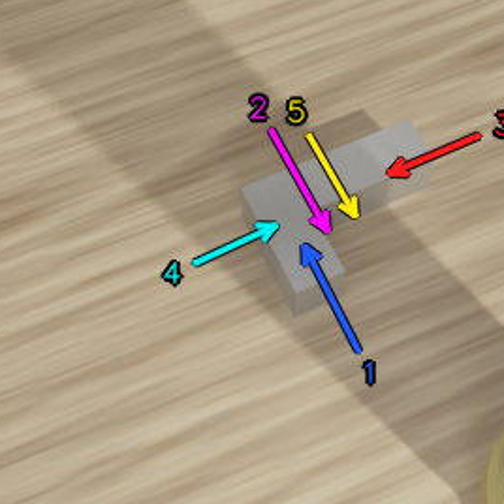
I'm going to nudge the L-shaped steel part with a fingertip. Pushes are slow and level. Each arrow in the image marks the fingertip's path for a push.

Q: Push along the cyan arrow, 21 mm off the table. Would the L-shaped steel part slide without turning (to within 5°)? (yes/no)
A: yes

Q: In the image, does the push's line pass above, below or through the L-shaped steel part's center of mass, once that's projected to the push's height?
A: Through it

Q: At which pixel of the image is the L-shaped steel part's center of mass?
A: (327, 208)

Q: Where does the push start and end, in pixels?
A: From (195, 262) to (274, 226)
